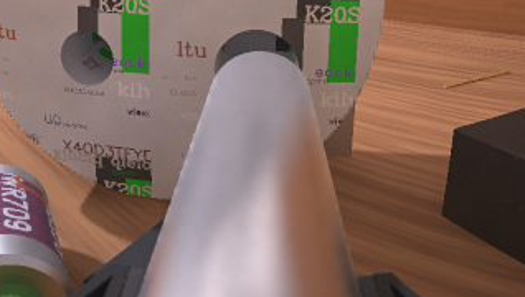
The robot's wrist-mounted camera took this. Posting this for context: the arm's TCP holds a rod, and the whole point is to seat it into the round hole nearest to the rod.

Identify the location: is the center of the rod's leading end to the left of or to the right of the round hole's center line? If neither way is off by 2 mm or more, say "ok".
ok
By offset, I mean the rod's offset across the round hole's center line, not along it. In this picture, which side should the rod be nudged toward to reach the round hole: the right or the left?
It should be nudged toward the left.
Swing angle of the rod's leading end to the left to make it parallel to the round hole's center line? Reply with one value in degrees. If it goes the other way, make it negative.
1
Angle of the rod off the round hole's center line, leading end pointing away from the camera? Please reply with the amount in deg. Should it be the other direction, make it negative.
-1
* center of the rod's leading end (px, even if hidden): (260, 97)
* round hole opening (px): (256, 70)
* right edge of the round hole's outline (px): (298, 71)
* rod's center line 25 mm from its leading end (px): (258, 127)
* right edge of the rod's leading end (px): (303, 97)
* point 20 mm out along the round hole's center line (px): (255, 86)
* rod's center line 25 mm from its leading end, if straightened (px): (260, 125)
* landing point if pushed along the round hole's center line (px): (260, 70)
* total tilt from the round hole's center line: 1°
